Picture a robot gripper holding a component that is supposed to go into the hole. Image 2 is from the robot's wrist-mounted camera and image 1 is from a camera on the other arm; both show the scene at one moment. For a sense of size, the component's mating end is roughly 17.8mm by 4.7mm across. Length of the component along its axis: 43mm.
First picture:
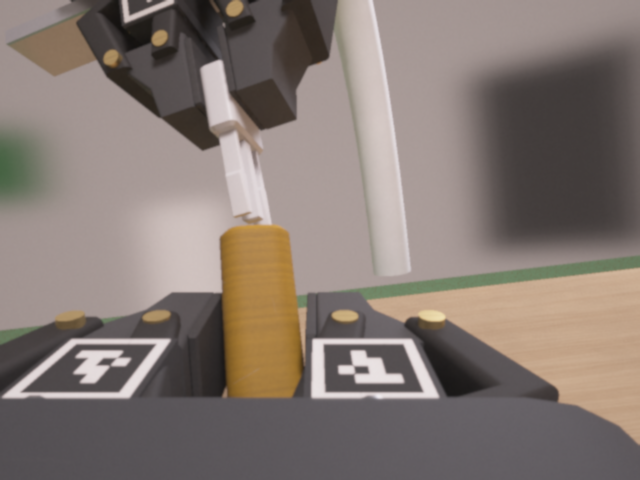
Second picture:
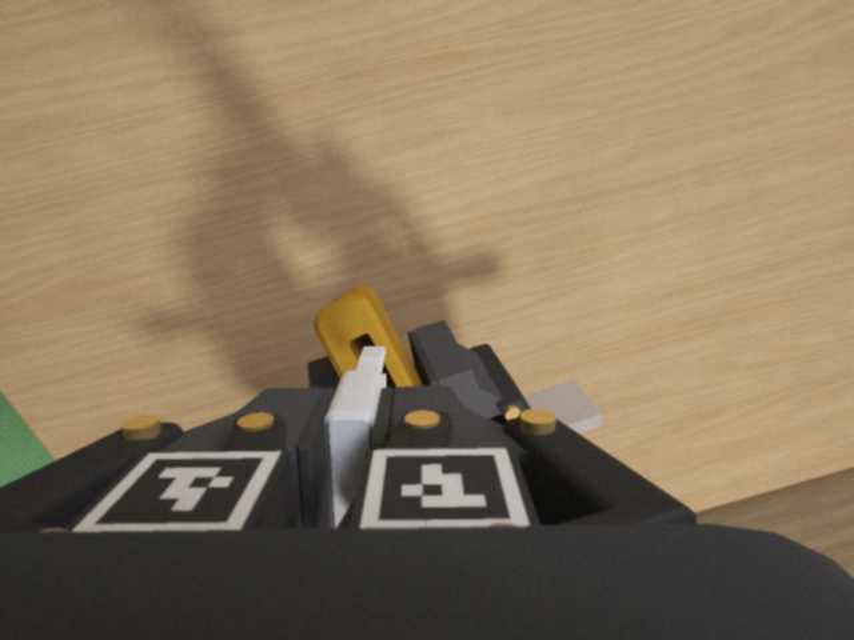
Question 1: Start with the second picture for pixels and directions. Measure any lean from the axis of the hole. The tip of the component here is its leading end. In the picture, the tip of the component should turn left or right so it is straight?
left
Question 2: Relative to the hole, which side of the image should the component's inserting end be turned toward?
Left
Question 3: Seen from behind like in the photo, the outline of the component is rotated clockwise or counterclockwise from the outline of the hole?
clockwise
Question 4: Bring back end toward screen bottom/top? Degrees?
Toward screen top, 7°
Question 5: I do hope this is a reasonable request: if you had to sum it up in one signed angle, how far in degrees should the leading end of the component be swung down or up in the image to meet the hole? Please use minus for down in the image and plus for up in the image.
-7°
